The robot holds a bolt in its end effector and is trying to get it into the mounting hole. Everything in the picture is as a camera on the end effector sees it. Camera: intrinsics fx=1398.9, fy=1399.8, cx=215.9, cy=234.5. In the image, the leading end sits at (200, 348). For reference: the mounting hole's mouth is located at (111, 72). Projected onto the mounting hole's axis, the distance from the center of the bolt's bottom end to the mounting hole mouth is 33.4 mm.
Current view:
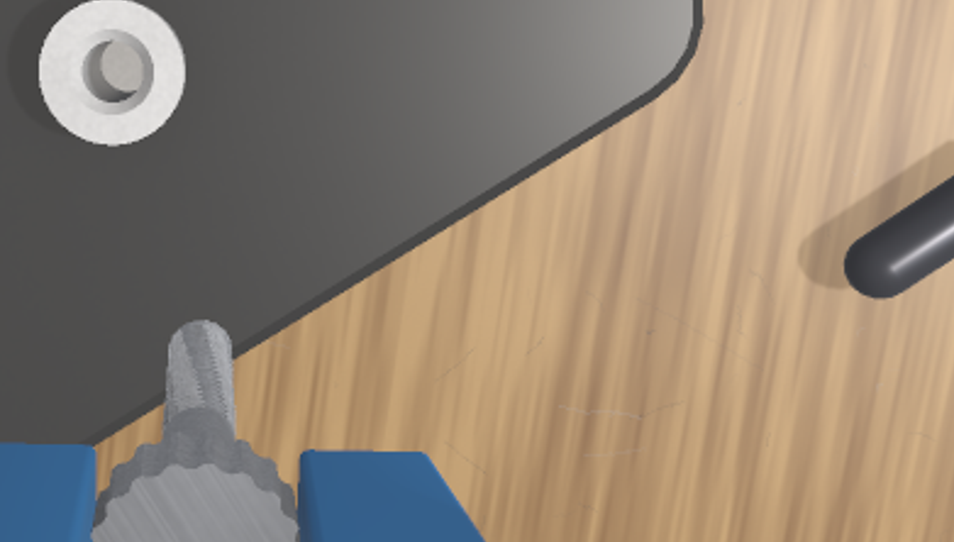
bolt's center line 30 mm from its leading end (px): (197, 500)
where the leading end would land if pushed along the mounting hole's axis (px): (209, 280)

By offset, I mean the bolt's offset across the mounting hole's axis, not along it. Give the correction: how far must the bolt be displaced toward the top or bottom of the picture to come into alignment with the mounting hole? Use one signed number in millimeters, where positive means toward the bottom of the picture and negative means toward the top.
-24.0 mm

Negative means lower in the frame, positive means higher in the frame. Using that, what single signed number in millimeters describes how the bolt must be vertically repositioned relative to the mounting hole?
+24.0 mm

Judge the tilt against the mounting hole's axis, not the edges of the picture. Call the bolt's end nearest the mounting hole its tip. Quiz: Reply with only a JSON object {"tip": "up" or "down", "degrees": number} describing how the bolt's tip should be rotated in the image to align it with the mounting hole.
{"tip": "down", "degrees": 7}

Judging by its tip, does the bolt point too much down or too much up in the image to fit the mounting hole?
up
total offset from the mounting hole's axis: 26.5 mm
